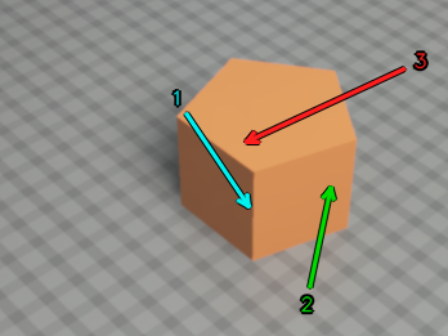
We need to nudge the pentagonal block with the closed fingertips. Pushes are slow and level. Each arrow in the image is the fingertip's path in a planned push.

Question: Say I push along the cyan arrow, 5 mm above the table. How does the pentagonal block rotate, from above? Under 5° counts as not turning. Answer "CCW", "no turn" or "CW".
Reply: CCW
